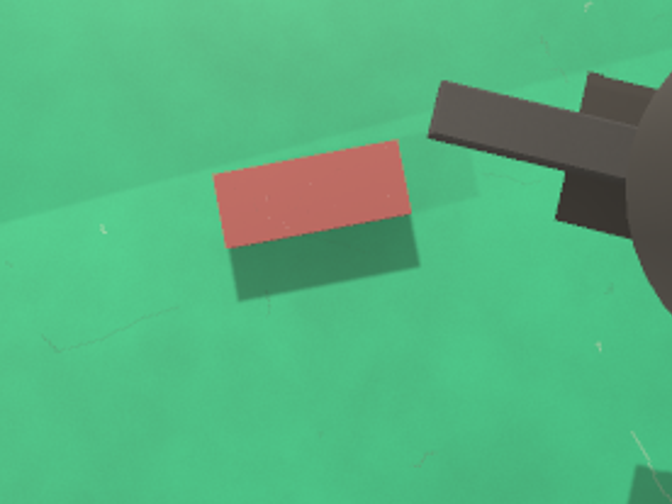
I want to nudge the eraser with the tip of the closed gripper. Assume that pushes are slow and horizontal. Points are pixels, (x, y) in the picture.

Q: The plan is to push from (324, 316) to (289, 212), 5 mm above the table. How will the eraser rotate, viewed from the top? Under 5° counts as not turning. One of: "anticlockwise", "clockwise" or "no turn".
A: clockwise
